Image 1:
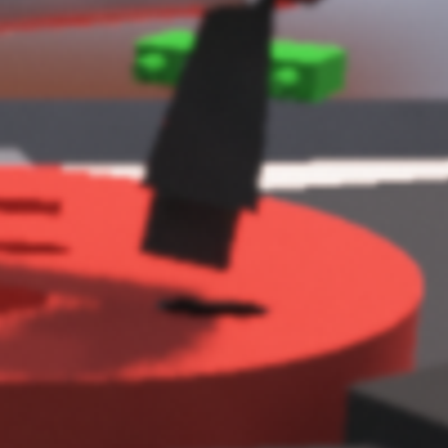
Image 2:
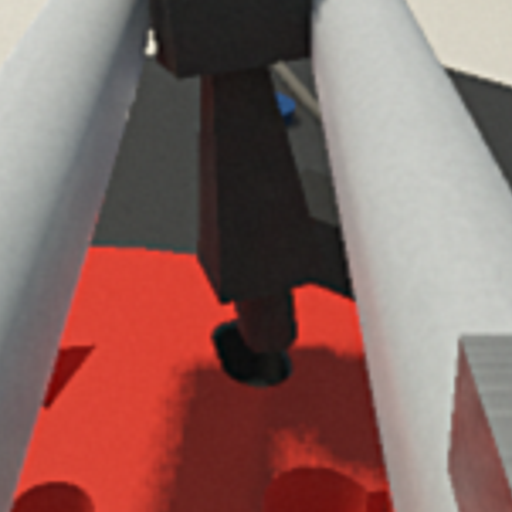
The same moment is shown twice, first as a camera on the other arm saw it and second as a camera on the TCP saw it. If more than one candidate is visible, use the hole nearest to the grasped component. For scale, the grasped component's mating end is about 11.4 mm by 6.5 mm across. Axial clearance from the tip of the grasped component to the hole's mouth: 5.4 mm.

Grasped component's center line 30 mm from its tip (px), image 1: (238, 17)
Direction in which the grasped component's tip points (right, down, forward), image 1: [-0.22, 0.97, 0.09]
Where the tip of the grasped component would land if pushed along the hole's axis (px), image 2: (262, 370)
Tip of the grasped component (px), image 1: (182, 263)
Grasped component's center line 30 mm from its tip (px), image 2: (236, 91)
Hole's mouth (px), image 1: (213, 307)
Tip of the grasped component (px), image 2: (267, 331)
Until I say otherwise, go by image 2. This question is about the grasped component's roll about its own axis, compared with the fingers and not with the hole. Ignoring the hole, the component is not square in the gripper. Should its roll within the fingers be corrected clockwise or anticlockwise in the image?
Clockwise
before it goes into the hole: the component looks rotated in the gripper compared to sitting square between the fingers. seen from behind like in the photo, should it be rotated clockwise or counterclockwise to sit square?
clockwise
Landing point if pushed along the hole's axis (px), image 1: (180, 306)
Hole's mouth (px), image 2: (251, 350)
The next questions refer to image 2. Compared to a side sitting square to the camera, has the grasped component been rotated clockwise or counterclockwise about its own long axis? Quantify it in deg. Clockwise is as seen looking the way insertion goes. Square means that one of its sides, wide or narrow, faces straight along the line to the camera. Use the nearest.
Counterclockwise, 12 degrees
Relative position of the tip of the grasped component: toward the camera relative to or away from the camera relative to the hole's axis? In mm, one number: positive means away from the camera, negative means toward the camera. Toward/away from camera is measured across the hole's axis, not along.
-4
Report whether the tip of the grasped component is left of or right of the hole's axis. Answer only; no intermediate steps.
Right
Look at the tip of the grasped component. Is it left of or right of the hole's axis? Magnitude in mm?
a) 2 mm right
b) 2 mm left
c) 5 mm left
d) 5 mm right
a
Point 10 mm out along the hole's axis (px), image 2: (258, 279)
